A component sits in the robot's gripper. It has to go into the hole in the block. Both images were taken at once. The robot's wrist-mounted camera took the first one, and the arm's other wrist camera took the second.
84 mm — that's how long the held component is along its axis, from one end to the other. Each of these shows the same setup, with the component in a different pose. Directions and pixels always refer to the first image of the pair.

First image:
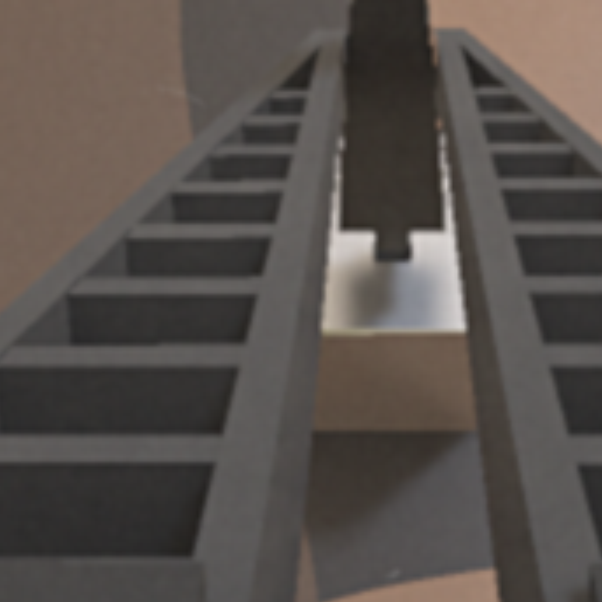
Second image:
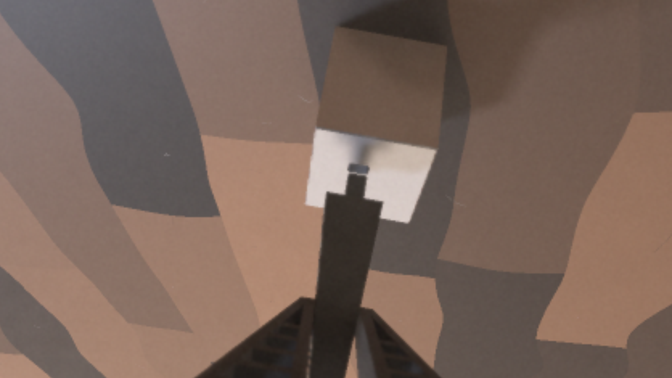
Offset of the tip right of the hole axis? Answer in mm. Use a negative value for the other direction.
0
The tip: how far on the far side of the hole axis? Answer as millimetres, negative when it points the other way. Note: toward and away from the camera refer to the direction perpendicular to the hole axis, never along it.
0
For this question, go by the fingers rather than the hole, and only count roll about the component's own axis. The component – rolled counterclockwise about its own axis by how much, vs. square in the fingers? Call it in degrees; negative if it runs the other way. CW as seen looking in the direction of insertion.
0

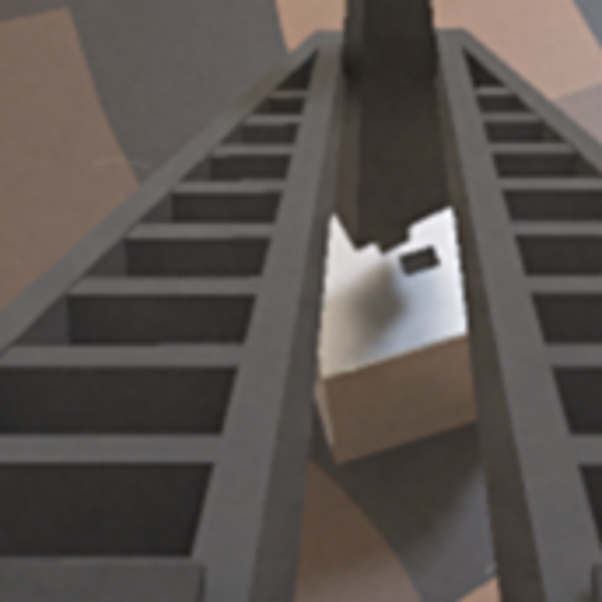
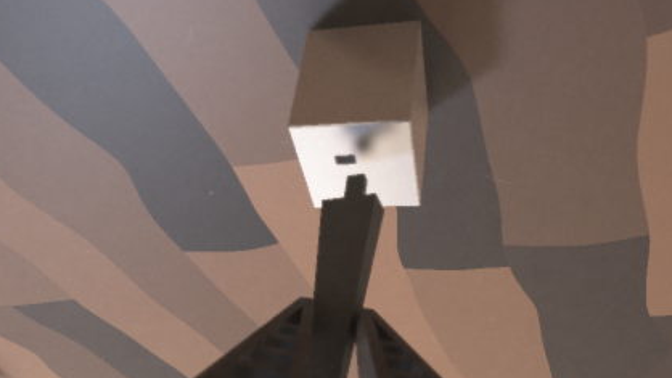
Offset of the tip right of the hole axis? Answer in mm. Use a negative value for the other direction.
-3
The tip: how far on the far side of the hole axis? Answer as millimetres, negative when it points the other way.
+1
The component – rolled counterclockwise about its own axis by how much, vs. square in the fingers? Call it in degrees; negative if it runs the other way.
+27

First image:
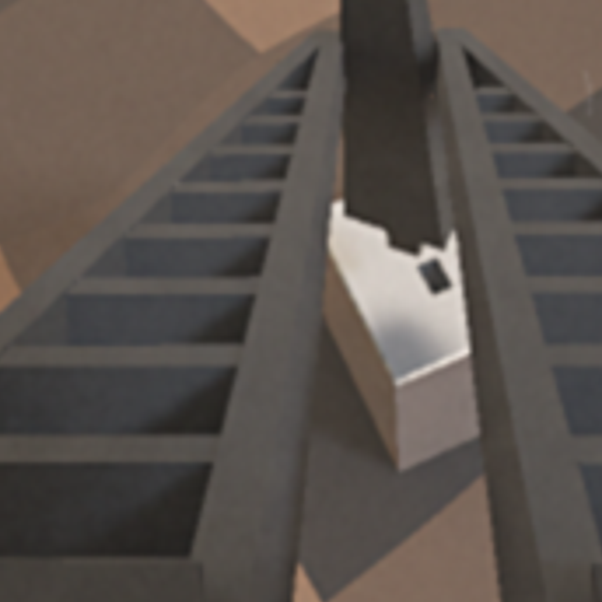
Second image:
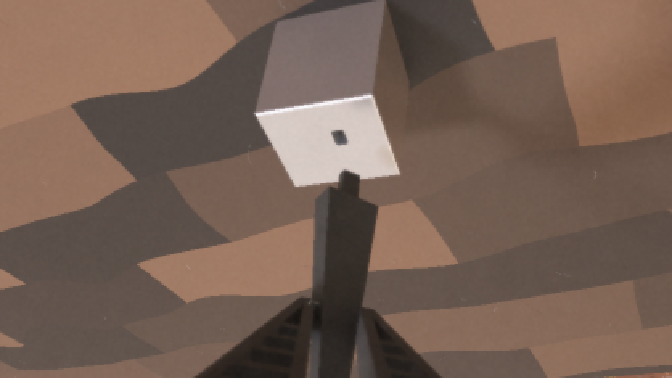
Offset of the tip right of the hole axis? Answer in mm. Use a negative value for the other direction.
-3
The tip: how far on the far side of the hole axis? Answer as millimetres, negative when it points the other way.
-2
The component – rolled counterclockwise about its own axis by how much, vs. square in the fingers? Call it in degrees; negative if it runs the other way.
-24

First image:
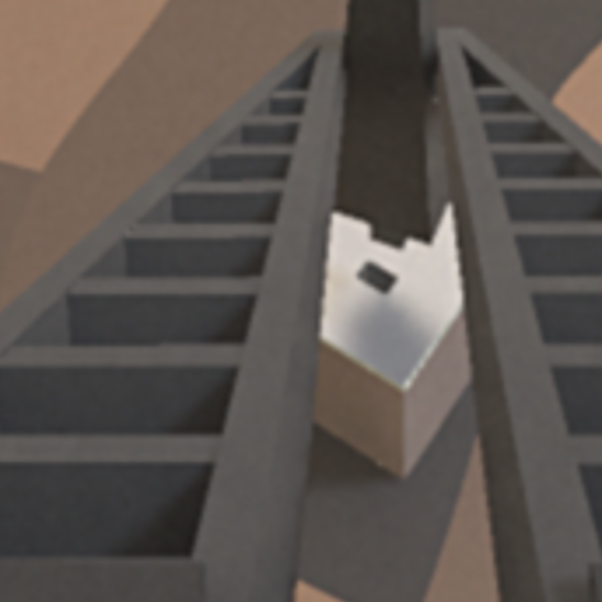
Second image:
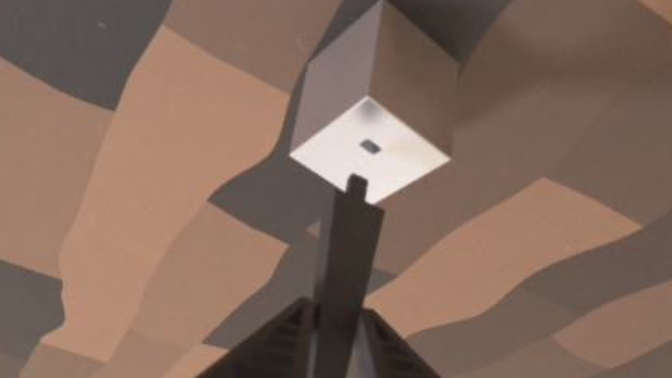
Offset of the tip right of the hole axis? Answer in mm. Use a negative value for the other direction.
+2
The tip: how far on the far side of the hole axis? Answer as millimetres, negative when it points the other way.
+1
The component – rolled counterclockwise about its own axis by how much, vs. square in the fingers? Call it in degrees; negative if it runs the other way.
-22

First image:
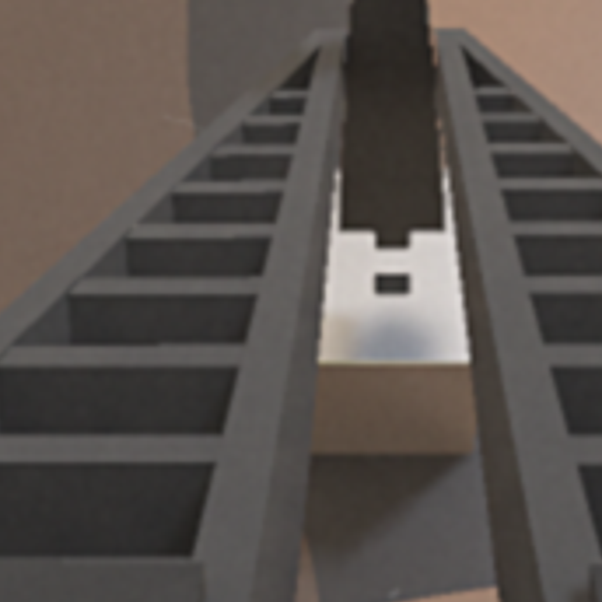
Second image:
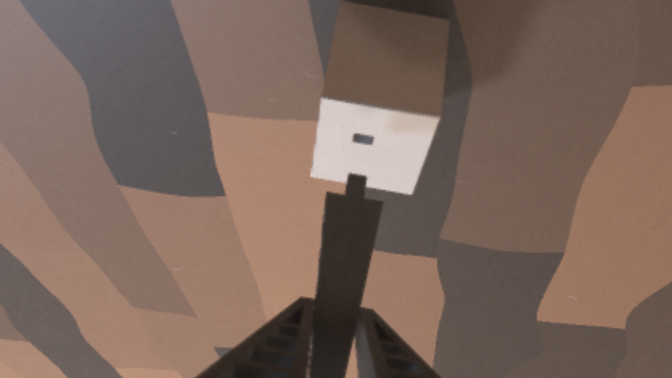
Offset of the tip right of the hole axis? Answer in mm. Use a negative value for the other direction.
0
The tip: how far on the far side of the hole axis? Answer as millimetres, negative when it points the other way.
0
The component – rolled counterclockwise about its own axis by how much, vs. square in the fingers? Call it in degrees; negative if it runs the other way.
0
